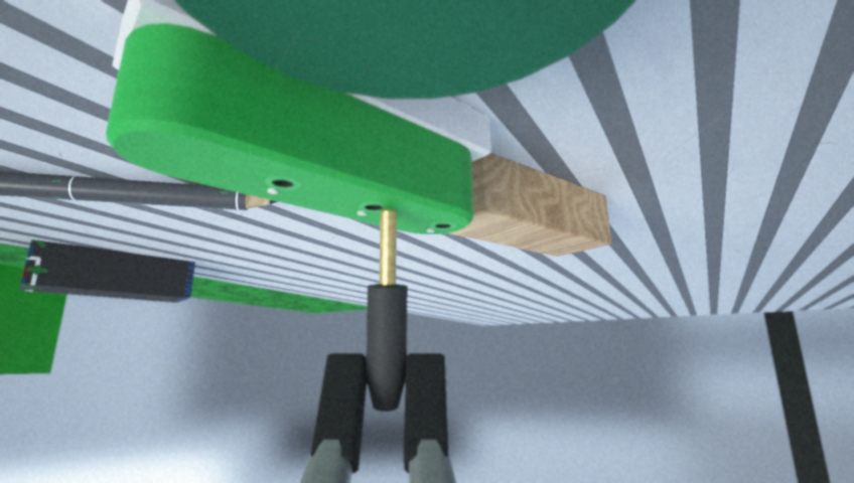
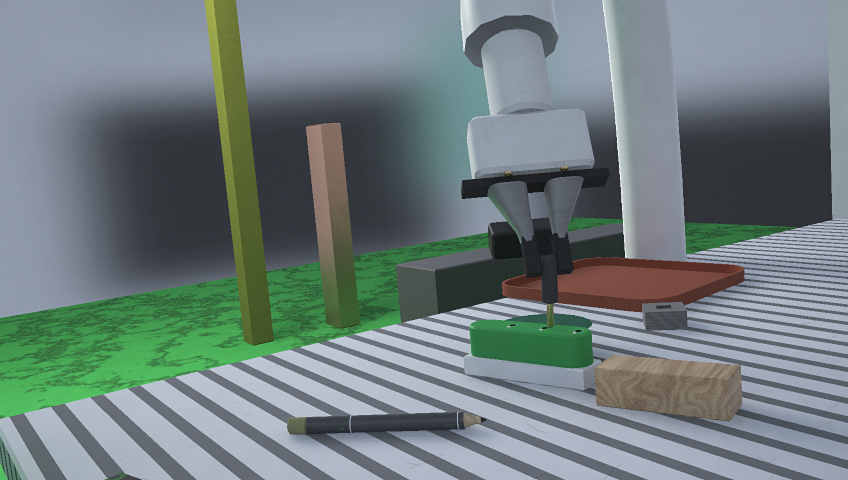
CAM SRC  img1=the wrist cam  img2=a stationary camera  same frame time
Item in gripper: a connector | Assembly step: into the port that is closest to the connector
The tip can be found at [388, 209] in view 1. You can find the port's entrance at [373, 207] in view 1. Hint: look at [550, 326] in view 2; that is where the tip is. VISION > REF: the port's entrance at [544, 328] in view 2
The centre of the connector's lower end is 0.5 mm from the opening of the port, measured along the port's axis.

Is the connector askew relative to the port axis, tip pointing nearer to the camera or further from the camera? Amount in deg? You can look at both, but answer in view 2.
16° further

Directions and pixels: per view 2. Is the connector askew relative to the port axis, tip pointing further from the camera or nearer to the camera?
further

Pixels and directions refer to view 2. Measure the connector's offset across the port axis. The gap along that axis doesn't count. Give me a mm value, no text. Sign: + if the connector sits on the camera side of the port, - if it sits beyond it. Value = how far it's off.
-1.1

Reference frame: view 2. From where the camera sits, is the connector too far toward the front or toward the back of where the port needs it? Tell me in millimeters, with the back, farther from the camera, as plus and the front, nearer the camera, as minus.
+1.1 mm

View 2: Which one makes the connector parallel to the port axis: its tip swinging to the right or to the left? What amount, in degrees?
2° right

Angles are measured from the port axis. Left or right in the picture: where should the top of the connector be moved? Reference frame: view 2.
Left

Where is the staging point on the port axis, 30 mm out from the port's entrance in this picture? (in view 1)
[369, 337]

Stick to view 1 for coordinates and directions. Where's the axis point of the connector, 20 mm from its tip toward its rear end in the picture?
[387, 294]

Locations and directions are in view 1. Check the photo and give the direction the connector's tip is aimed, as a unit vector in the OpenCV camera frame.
[0.02, -1.00, -0.02]

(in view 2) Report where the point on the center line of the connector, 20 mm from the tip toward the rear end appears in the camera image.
[549, 297]

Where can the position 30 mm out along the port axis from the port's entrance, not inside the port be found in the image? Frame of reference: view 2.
[541, 279]

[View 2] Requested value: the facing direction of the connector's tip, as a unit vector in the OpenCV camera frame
[0.08, 0.91, 0.40]

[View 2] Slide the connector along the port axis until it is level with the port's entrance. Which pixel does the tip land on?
[550, 327]

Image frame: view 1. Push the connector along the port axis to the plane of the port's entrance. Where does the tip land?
[388, 206]

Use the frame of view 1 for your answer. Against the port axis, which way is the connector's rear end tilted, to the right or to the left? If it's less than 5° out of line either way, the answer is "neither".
neither

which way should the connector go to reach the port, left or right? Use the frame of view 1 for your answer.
left

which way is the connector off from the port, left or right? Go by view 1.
right

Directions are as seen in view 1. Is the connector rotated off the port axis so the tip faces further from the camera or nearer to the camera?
nearer

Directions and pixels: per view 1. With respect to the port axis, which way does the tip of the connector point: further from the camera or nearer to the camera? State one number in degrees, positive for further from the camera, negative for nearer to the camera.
-17
